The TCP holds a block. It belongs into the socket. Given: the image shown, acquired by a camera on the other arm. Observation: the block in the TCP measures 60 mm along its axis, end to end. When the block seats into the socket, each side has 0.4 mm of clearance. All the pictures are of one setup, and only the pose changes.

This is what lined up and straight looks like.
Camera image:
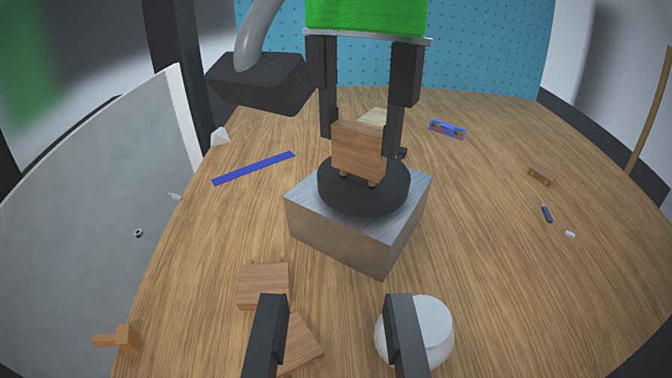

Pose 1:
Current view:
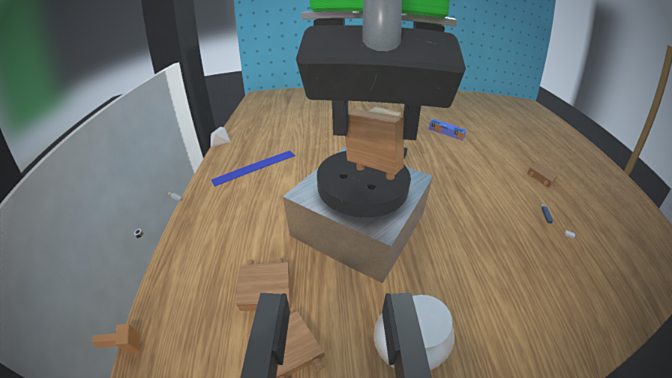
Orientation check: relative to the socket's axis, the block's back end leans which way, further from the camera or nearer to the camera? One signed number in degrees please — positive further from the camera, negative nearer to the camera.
3.4
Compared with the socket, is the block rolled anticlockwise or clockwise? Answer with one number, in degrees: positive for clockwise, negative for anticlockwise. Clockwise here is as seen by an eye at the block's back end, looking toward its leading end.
6.4
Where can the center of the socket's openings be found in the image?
(357, 181)

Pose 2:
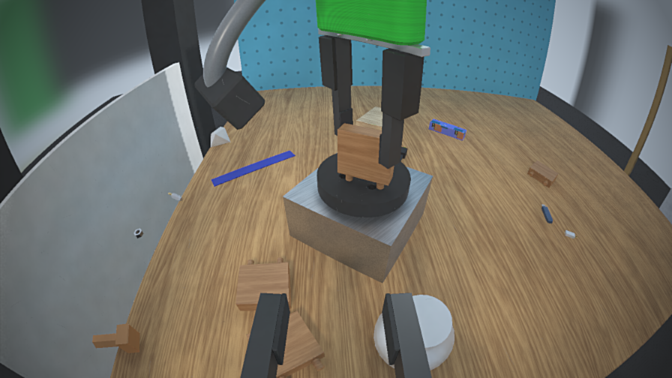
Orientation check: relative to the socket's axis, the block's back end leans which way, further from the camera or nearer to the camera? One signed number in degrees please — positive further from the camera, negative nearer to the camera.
0.0
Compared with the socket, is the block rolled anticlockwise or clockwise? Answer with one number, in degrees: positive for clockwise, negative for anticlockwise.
-8.6
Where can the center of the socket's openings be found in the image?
(357, 181)

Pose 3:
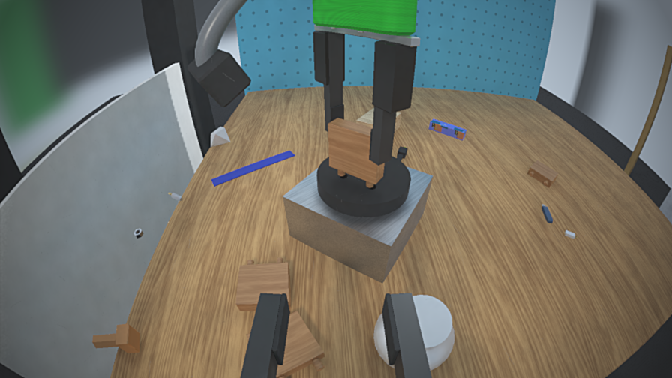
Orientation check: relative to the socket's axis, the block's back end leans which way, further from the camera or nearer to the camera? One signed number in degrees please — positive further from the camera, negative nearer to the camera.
-0.6
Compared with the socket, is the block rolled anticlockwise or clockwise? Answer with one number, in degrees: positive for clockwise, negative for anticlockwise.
2.0
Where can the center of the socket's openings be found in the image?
(357, 181)

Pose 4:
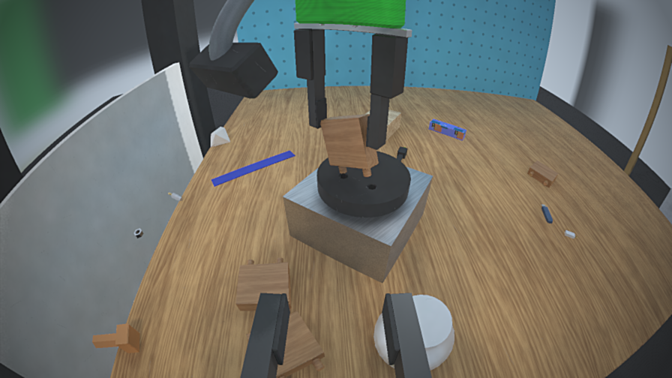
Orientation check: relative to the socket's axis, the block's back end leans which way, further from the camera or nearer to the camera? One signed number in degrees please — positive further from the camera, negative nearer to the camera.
15.6
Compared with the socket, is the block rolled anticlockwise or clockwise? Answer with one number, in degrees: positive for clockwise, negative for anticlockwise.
11.4
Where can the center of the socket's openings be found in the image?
(357, 181)

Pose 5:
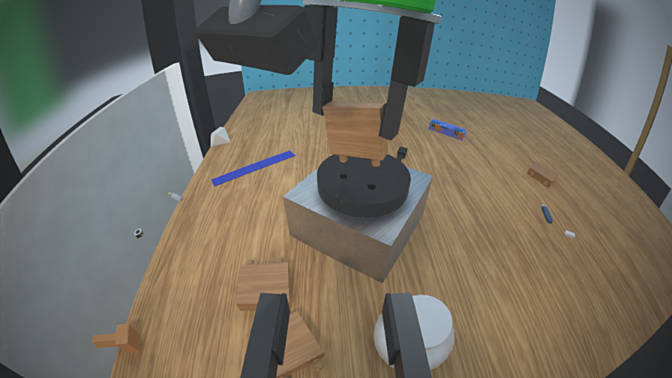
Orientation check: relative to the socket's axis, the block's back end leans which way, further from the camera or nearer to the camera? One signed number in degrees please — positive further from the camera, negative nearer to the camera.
3.3
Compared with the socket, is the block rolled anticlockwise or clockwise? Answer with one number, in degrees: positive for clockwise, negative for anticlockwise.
-6.7
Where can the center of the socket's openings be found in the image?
(357, 181)

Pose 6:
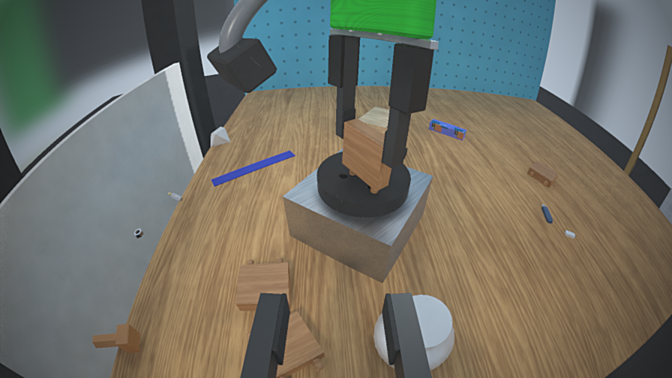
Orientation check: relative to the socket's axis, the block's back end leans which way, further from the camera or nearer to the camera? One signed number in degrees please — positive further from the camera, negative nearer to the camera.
-2.1
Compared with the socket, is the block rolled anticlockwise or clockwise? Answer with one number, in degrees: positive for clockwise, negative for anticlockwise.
21.2
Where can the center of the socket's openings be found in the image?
(357, 181)

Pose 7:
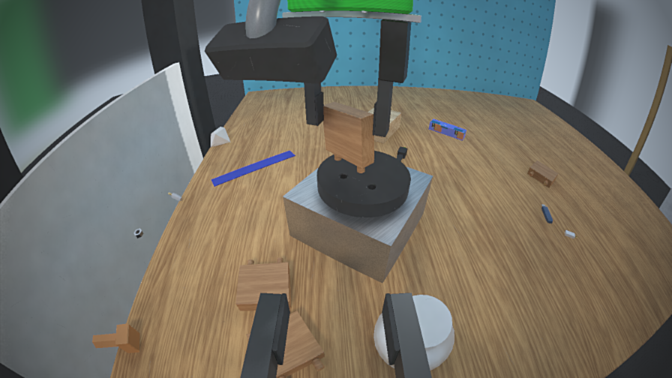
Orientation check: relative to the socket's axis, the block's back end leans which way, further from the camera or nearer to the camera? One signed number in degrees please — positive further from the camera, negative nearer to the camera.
2.1
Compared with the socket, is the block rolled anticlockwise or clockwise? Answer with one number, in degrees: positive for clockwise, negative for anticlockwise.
16.7
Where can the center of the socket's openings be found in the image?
(357, 181)
